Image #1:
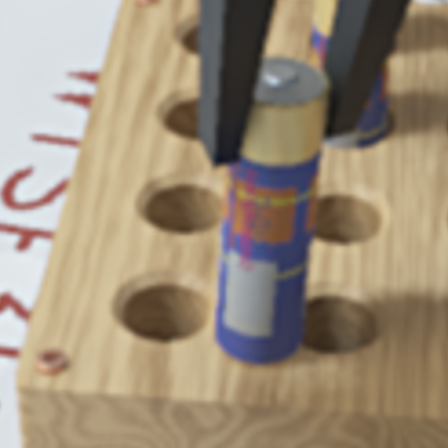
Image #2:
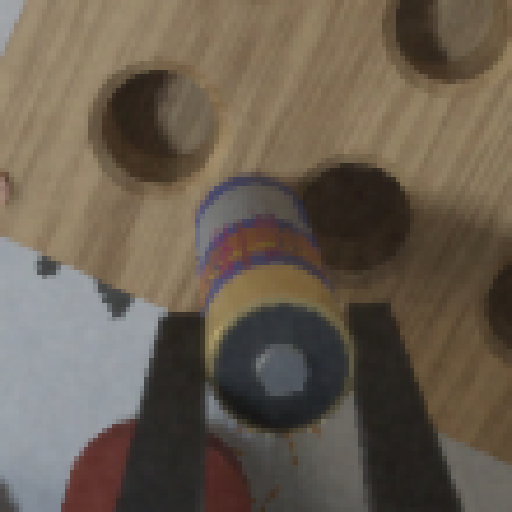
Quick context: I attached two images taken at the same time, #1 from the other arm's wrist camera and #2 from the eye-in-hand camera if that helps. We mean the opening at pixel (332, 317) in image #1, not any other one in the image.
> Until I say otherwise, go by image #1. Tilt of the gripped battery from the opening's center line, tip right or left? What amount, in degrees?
Left, 3°
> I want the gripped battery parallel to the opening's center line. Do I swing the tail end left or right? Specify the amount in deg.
Left, 3°
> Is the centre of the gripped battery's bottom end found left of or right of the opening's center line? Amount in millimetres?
Left, 12.0 mm
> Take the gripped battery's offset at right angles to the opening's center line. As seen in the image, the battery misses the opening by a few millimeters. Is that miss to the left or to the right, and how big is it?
To the left, 12.0 mm
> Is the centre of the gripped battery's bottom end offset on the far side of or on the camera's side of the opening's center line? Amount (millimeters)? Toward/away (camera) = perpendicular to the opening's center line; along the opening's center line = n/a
Camera's side, 5.8 mm
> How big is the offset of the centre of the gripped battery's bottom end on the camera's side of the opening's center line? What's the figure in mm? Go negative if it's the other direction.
5.8
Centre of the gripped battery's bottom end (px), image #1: [258, 336]
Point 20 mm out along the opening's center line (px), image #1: [337, 222]
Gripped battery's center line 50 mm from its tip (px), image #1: [280, 80]
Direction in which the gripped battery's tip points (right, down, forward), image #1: [-0.05, 0.83, 0.56]
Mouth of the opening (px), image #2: [355, 220]
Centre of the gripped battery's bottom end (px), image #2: [251, 227]
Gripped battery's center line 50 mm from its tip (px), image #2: [281, 367]
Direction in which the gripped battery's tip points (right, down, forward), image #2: [-0.05, -0.27, 0.96]
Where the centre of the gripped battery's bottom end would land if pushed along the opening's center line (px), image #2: [251, 226]
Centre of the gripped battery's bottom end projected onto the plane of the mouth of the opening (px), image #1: [258, 338]
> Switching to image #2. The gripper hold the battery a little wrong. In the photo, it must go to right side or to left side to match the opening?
Right side
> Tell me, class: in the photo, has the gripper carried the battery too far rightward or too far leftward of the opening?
It has carried it too far leftward.
